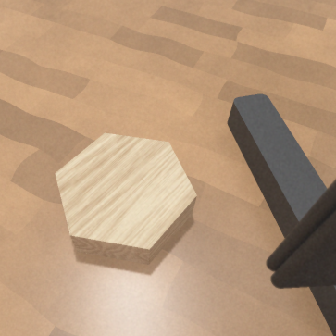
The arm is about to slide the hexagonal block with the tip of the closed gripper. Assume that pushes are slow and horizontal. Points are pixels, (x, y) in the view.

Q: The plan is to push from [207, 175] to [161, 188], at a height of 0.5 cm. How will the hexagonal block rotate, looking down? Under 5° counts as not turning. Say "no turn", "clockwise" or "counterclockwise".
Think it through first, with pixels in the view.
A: In the view, it goes mostly left.
The center of mass is at [125, 194]. Projected to the push's height, it's at [125, 199].
The push's line passes through the center of mass.
Pushing left, through the center of mass, slides it with almost no turn.
Answer: no turn
